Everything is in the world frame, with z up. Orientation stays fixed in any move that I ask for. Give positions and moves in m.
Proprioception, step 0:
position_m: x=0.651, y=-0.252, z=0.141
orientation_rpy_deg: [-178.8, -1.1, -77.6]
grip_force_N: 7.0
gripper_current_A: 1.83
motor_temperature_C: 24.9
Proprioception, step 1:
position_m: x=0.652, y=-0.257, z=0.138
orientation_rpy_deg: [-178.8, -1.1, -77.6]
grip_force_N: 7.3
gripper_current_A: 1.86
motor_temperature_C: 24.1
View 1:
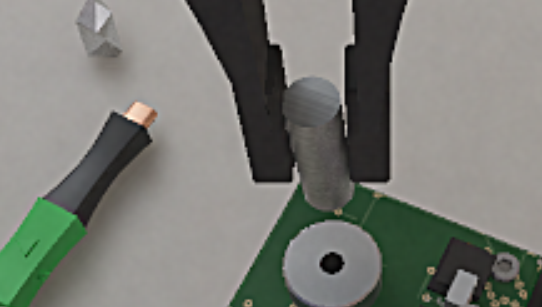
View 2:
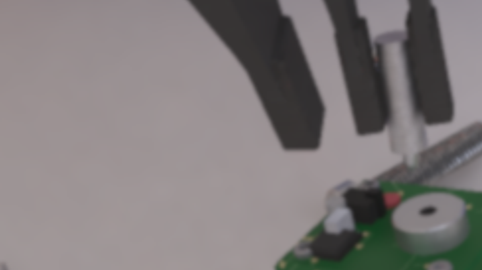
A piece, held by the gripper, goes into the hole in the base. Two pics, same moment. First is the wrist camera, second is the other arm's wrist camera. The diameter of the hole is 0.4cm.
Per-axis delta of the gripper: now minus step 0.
x=0.001, y=-0.005, z=-0.003
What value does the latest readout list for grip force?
7.3 N
